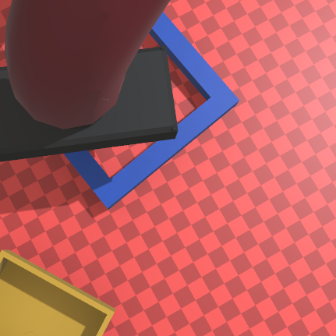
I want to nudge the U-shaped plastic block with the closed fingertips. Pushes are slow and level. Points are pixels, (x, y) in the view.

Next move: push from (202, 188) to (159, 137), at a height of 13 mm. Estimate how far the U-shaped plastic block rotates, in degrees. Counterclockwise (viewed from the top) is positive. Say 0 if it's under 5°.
0
